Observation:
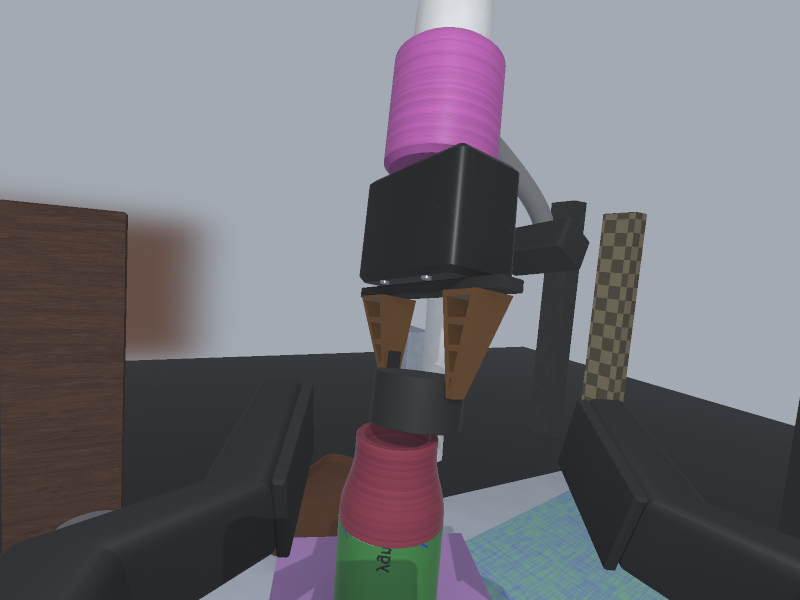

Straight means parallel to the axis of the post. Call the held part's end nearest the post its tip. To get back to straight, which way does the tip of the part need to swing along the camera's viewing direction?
Away from the camera
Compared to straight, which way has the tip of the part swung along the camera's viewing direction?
Toward the camera
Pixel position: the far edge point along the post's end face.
[399, 419]
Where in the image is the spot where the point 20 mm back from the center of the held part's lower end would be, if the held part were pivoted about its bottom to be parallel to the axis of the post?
[417, 384]
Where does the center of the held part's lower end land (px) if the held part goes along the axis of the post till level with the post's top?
[414, 432]
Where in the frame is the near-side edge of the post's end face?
[395, 450]
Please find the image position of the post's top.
[397, 433]
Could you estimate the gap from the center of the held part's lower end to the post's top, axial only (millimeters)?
4.5 mm
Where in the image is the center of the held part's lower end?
[414, 424]
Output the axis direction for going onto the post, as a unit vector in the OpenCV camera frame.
[-0.08, 0.99, 0.09]
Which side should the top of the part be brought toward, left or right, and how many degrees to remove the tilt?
Left, 2°
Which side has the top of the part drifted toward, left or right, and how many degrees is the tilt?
Right, 2°
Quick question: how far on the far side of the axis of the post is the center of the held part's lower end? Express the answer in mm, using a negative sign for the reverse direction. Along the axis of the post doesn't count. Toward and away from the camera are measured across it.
2.9
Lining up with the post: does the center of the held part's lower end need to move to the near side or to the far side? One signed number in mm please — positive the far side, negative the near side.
-2.9
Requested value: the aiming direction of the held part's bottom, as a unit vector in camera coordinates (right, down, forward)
[-0.12, 0.99, -0.08]
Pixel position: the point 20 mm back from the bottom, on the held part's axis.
[419, 383]
